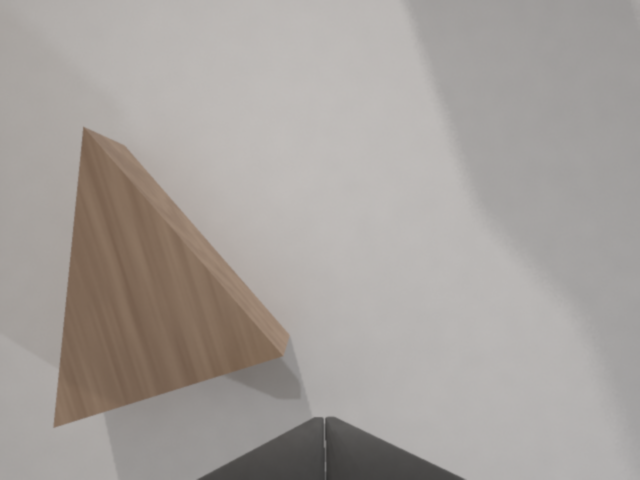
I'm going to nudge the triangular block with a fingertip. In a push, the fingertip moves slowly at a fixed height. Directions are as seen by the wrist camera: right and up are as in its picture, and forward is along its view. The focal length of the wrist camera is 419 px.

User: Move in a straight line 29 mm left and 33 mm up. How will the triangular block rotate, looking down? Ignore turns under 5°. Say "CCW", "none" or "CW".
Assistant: CCW

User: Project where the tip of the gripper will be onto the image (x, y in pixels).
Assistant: (234, 321)

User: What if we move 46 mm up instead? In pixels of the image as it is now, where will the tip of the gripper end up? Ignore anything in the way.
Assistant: (324, 283)

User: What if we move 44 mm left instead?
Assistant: (185, 426)
